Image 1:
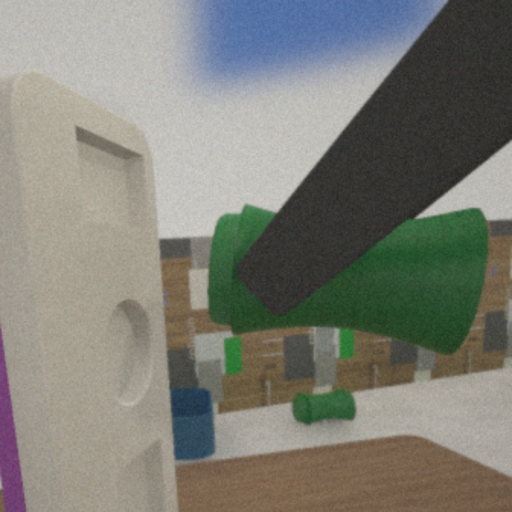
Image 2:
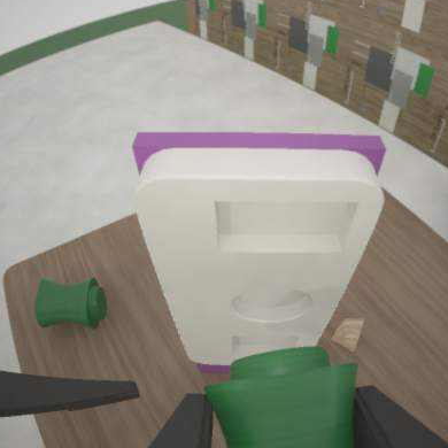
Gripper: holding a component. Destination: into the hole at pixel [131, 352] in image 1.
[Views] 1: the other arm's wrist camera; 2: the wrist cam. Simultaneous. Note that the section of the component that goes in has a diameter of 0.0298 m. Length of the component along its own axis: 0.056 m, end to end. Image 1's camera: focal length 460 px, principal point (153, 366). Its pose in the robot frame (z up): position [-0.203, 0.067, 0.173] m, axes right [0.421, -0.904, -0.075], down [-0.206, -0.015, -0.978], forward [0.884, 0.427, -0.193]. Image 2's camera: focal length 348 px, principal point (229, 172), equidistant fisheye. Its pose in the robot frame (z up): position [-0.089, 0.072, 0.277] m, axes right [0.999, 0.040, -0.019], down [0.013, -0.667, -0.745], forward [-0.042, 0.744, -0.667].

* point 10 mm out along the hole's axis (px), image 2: (272, 329)
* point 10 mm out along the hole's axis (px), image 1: (160, 352)
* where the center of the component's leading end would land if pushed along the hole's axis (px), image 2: (275, 277)
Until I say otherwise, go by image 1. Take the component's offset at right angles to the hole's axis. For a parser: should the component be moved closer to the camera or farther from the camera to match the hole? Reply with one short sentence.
It should be moved farther from the camera.
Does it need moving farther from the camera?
Yes.
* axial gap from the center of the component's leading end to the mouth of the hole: 29.2 mm
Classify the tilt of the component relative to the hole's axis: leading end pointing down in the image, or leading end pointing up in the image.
up
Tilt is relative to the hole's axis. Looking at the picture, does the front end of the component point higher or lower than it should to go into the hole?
higher
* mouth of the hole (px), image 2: (271, 306)
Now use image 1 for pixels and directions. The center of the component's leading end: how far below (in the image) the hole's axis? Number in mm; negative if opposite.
-23.0
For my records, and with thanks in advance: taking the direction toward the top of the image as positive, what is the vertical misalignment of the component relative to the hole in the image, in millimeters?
+23.0 mm
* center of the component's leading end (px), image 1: (217, 270)
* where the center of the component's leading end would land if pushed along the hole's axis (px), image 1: (124, 277)
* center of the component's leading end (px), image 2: (278, 358)
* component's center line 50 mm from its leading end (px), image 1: (421, 281)
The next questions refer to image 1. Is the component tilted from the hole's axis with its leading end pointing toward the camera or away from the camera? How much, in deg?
toward, 8°
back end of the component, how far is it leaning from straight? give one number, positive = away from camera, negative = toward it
+8°
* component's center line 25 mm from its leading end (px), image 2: (290, 437)
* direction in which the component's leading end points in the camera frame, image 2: [-0.10, -0.75, 0.65]
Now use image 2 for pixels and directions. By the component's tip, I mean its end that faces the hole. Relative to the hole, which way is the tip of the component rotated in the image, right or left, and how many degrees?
Left, 7 degrees
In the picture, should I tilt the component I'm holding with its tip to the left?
No
